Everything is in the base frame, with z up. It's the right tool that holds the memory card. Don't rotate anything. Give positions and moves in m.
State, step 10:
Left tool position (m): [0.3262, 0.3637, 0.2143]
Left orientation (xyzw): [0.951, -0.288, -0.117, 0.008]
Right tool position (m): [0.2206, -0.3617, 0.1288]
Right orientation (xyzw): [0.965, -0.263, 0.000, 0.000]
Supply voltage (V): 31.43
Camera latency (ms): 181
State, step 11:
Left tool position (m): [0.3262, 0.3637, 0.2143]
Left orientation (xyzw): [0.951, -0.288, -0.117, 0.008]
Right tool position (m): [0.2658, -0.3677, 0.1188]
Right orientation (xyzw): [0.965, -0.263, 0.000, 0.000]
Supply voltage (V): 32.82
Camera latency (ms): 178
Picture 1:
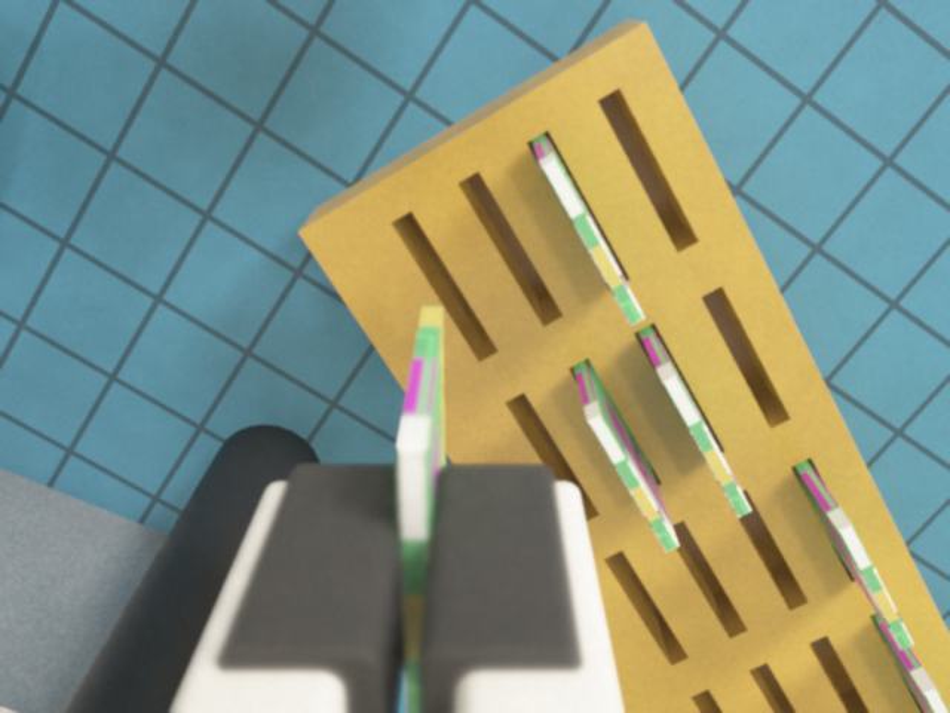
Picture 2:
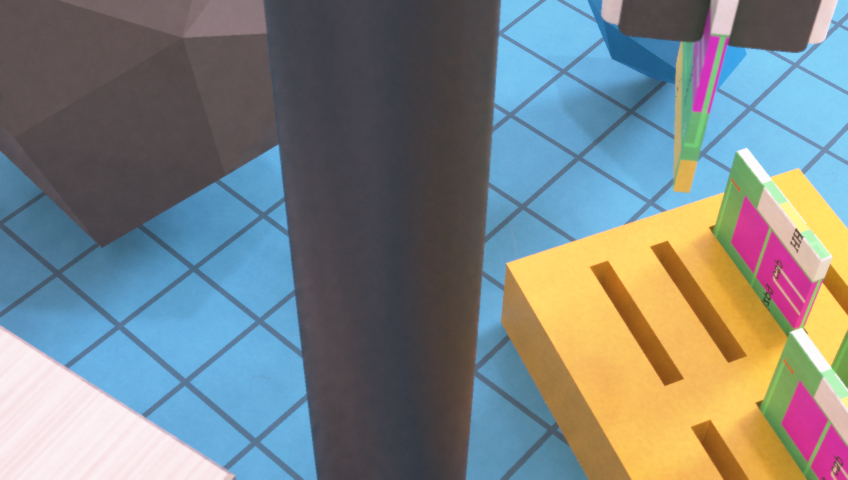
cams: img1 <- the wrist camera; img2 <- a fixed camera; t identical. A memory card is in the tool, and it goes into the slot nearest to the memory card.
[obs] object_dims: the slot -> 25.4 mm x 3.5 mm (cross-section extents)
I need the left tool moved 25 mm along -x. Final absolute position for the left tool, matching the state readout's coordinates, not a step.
[0.3012, 0.3637, 0.2143]

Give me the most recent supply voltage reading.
32.82 V

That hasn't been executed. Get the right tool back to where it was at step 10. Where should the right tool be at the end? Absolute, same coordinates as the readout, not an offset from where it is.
[0.2206, -0.3617, 0.1288]
